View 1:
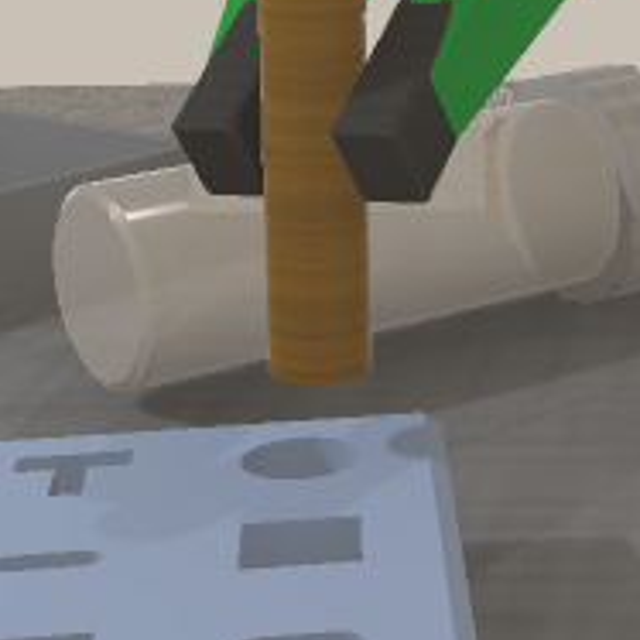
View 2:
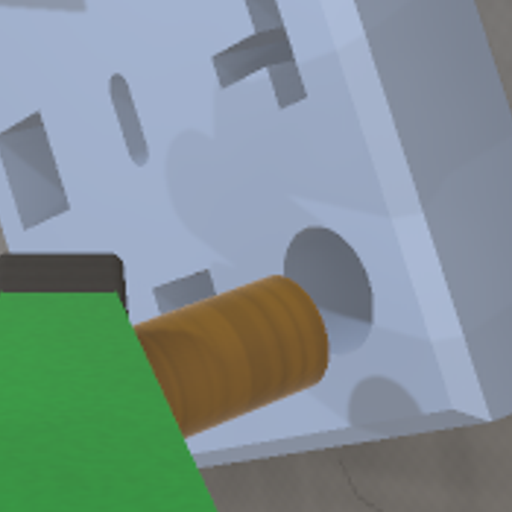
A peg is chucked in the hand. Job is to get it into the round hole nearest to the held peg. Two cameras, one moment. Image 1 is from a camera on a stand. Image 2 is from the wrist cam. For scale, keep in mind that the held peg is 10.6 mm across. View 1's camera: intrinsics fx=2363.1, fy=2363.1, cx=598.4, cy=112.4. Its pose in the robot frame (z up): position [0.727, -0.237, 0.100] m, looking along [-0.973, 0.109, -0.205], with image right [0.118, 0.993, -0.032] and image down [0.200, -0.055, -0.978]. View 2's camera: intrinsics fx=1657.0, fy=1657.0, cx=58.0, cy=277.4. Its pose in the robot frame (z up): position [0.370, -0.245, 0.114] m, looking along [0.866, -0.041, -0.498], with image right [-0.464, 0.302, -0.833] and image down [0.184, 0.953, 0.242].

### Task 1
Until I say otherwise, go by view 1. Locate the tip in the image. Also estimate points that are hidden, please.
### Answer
[319, 367]
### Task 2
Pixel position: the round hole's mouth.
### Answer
[301, 457]
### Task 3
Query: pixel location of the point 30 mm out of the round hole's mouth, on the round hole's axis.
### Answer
[284, 174]
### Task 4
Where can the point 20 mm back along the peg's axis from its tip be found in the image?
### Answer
[315, 180]
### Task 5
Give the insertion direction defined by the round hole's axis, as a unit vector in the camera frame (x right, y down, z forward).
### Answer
[0.03, 0.98, 0.20]
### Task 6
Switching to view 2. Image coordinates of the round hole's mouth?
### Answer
[327, 291]
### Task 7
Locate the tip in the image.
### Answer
[288, 331]
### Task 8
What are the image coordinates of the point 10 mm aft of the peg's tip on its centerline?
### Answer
[201, 365]
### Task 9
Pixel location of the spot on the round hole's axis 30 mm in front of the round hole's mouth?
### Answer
[61, 377]
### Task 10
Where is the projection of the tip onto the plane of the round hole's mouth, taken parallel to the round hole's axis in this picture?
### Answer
[358, 308]
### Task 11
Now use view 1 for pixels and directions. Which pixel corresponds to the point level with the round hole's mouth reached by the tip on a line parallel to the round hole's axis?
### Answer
[324, 444]
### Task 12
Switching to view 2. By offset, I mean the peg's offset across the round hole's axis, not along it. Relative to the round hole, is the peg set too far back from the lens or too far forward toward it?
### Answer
Too far forward toward the lens, 3.5 mm.
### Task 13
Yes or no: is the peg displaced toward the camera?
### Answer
Yes
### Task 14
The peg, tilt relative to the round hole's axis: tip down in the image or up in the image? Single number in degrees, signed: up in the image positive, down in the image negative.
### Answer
2
